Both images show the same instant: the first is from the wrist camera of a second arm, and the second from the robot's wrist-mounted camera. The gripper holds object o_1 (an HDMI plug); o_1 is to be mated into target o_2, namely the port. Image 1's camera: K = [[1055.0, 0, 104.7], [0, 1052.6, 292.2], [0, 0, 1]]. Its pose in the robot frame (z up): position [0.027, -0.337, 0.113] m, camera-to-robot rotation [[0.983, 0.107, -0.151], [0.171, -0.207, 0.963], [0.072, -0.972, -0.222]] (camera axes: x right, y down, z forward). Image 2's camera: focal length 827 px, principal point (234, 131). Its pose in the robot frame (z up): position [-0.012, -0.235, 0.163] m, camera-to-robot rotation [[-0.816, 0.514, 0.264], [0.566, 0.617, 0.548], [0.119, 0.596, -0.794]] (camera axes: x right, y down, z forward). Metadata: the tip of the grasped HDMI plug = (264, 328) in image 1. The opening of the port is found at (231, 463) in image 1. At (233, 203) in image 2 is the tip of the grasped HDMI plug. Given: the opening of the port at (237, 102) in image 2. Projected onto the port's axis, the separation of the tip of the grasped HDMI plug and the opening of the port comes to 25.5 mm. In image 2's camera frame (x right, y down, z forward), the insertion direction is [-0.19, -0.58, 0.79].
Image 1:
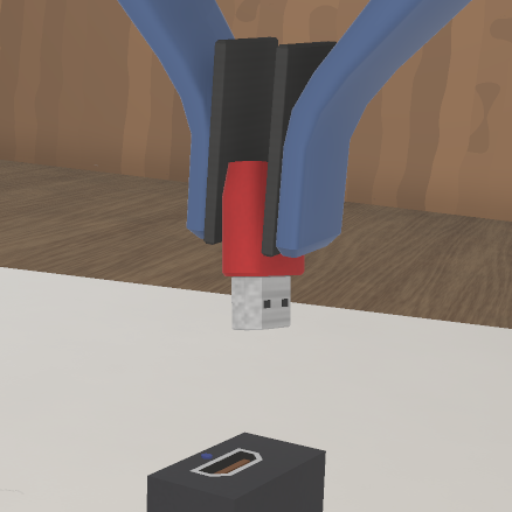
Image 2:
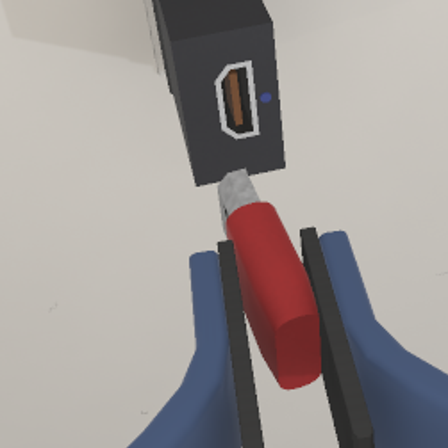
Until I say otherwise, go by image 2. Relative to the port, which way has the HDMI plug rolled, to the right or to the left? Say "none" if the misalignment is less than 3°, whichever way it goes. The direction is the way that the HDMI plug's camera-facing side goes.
none
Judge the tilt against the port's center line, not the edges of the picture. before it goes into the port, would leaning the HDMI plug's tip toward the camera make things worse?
yes
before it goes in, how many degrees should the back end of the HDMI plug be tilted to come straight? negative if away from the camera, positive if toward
+7°
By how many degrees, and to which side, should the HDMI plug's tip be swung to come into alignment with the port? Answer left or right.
5 degrees, right
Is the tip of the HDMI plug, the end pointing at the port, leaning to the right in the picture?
No
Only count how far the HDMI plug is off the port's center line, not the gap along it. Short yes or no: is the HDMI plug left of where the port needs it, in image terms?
Yes
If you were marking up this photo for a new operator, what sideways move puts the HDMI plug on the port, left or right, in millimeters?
Right, 5.6 mm
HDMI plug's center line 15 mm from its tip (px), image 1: (264, 240)
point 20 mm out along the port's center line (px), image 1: (234, 354)
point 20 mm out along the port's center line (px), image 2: (261, 172)
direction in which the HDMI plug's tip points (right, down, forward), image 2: [-0.30, -0.63, 0.71]
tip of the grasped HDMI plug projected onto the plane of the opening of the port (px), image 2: (205, 109)
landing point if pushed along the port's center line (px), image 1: (259, 470)
